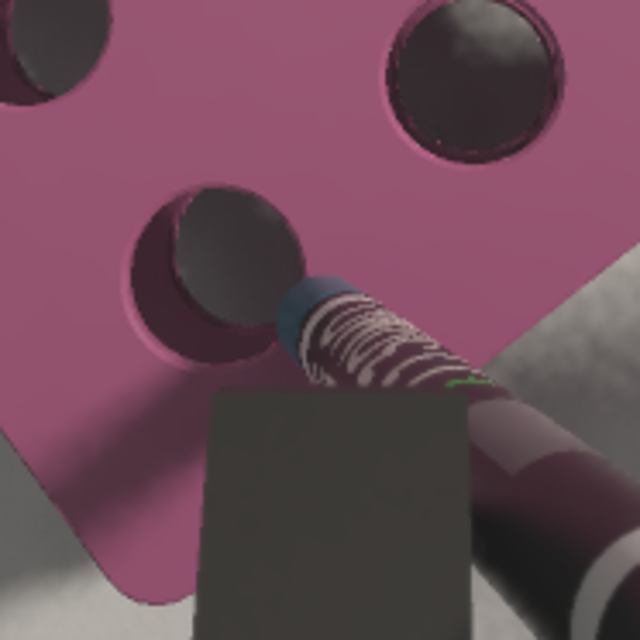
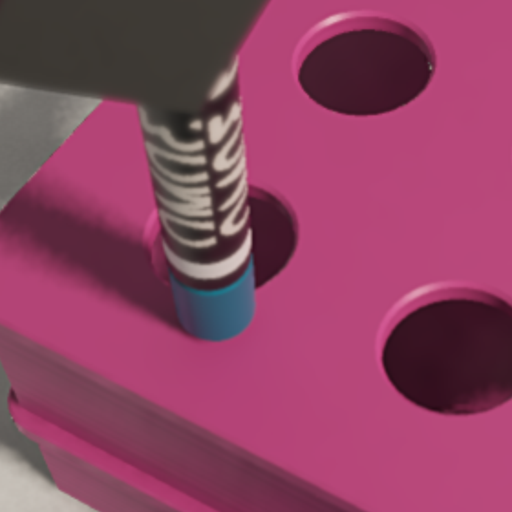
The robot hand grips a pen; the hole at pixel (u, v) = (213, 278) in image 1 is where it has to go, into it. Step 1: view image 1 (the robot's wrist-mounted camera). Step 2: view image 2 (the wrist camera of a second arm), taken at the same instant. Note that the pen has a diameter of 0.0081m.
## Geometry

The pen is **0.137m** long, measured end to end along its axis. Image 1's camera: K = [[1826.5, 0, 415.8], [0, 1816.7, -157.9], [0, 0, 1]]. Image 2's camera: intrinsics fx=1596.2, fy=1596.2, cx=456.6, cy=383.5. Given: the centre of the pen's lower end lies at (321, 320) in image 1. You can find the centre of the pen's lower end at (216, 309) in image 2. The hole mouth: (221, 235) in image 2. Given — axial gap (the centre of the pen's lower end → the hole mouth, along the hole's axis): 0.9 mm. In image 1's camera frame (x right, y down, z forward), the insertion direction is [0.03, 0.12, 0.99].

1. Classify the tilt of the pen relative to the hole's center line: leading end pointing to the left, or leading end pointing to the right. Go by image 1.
Left

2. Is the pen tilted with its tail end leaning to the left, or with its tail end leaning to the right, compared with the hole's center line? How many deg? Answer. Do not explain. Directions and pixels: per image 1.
Right, 13°

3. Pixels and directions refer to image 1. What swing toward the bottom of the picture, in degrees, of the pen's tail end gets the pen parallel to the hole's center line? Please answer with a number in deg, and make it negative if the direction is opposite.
0

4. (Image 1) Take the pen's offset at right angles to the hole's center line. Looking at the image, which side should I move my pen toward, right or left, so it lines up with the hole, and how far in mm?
Left, 10 mm

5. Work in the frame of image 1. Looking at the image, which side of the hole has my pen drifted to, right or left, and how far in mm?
Right, 10 mm

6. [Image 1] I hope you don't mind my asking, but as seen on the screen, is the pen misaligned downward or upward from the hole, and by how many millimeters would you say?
Downward, 4 mm

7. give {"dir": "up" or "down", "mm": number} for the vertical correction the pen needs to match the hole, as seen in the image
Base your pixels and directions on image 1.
{"dir": "up", "mm": 4}
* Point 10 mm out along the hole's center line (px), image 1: (196, 292)
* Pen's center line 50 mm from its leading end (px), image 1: (440, 425)
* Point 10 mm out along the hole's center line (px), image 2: (208, 174)
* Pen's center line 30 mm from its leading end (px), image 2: (198, 171)
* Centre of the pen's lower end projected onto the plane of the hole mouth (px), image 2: (217, 313)
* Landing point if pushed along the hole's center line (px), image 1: (321, 318)

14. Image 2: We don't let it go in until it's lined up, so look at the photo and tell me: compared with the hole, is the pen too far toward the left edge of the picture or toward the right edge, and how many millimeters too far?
Toward the left edge, 2 mm

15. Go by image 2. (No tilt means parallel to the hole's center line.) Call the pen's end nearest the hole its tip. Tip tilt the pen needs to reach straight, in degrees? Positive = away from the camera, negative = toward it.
-13°
